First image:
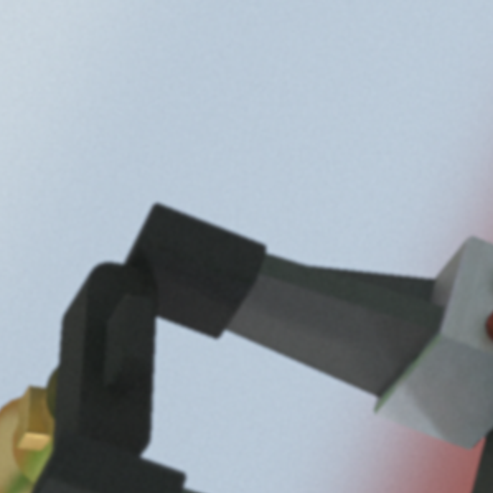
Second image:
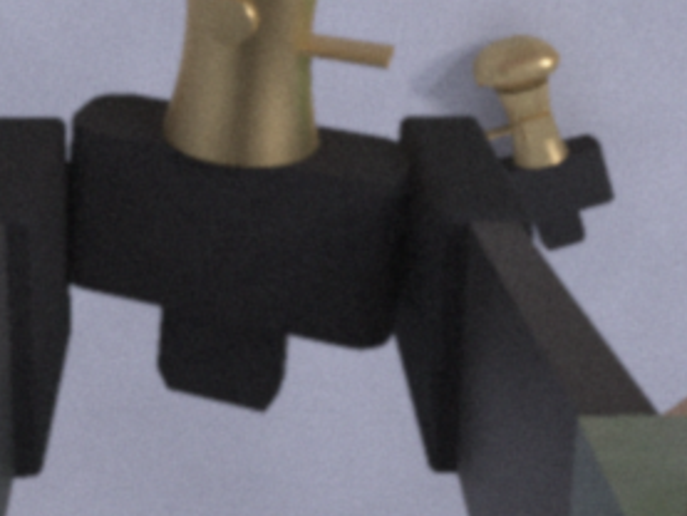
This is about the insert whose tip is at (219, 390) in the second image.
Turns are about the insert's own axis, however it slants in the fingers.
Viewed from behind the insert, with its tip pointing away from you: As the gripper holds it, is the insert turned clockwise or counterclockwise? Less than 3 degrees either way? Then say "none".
clockwise
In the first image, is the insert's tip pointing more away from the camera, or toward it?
toward
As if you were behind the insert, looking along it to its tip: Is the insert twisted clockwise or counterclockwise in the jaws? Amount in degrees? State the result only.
16 degrees clockwise
